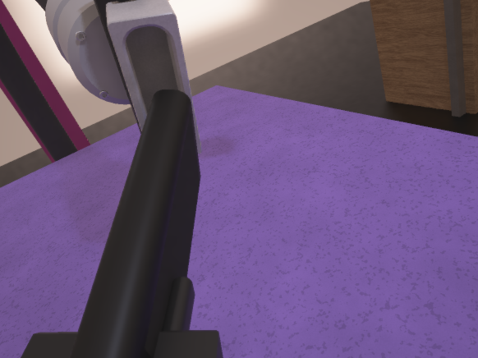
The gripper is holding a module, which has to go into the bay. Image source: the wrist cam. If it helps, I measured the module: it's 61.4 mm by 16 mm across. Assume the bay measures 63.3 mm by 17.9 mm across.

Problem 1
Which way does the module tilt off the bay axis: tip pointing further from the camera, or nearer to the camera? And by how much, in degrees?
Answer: Nearer, 6°
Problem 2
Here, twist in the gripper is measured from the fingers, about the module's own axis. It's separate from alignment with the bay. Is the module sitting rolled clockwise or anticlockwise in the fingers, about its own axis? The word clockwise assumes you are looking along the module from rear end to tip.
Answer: Clockwise
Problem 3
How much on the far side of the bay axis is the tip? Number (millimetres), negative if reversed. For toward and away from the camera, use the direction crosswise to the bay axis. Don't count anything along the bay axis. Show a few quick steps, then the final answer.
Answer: Tip at (179, 142), bay at (162, 99)
Gap along the axis ≈ 6.8 mm
Pushed straight in, it lands at (177, 134)
Its miss has a component of 37.2 px further from the camera
Scale that way ≈ 1.85 px/mm
Offset = 37.2 / 1.85 = 20.1 mm
So: 20.1
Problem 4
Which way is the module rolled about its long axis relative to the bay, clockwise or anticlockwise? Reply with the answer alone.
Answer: Clockwise
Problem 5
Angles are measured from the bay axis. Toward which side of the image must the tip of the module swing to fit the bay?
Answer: Left
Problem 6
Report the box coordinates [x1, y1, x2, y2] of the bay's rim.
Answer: [125, 27, 191, 154]
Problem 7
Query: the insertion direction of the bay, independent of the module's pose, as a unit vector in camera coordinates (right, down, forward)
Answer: [-0.34, -0.61, 0.71]
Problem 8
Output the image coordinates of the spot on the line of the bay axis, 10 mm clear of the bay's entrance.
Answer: (166, 110)
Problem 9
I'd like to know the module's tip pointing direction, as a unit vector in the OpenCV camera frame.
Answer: [-0.01, -0.74, 0.67]
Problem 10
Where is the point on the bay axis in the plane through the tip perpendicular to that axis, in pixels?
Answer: (165, 107)
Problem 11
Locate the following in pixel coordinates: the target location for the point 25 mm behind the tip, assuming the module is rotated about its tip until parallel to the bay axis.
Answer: (190, 176)
